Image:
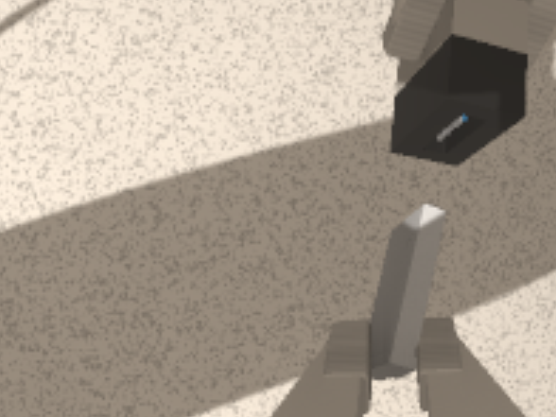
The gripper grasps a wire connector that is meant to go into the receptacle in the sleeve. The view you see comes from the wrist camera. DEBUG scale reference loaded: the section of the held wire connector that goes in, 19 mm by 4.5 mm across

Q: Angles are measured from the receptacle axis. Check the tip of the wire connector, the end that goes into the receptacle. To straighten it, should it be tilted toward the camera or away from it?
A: Toward the camera
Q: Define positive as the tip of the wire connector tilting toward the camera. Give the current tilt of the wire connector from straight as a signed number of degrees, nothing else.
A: -5
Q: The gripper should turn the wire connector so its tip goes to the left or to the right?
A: So the tip goes to the left.
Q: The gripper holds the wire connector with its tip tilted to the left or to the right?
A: The tip is tilted to the right.
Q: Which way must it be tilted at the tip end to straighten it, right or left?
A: left
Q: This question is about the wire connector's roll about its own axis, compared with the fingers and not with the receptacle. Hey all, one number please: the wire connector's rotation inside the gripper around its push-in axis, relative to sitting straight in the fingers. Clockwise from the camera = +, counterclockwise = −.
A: 20°
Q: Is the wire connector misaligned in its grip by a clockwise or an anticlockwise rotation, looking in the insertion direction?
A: Clockwise
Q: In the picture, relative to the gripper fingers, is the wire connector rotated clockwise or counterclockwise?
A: It's rotated clockwise.
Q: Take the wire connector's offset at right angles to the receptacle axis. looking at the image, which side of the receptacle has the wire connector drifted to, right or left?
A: left
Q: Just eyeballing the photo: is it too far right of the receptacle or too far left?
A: It's too far left.
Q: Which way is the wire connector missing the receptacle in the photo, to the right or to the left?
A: It's missing it to the left.
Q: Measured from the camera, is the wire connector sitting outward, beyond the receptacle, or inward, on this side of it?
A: Outward
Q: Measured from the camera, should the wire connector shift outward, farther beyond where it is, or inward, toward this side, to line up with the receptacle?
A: Inward
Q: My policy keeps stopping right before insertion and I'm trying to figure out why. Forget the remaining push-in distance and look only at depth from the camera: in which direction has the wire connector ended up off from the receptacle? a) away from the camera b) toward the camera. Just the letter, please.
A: a
